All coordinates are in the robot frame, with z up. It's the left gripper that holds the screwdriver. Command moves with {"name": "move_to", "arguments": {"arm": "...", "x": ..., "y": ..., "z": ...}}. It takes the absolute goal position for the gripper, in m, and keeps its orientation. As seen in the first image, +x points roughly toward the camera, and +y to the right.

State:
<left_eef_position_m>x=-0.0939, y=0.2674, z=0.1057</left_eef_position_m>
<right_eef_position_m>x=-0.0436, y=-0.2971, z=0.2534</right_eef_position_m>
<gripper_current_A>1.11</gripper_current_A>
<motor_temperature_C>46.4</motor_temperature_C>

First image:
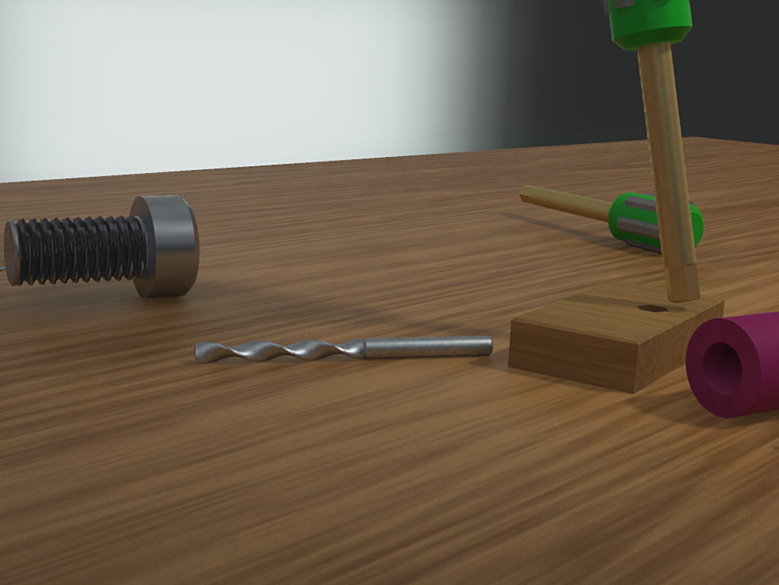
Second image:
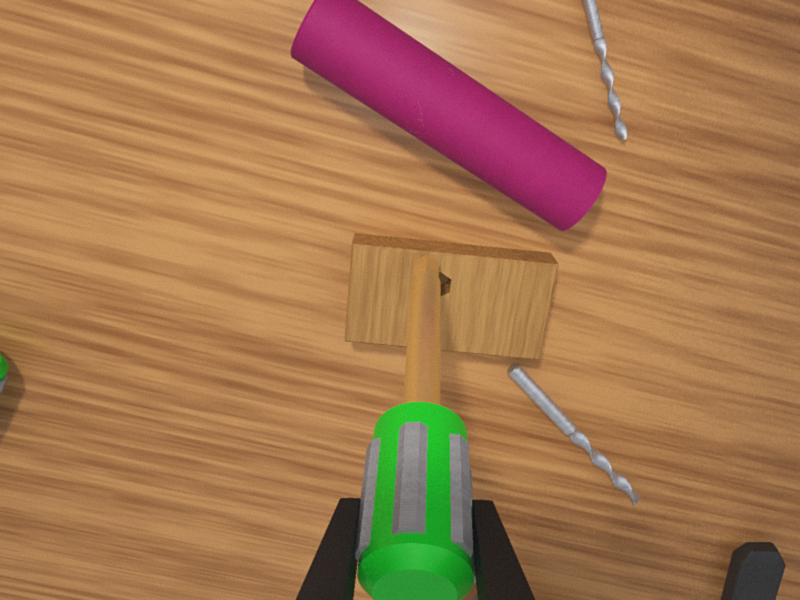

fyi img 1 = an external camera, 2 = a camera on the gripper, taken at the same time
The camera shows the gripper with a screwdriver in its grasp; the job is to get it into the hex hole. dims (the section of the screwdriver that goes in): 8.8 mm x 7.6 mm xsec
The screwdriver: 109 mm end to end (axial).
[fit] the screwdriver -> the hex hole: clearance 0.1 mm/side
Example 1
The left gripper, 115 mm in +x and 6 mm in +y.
{"name": "move_to", "arguments": {"arm": "left", "x": 0.0211, "y": 0.2734, "z": 0.1057}}
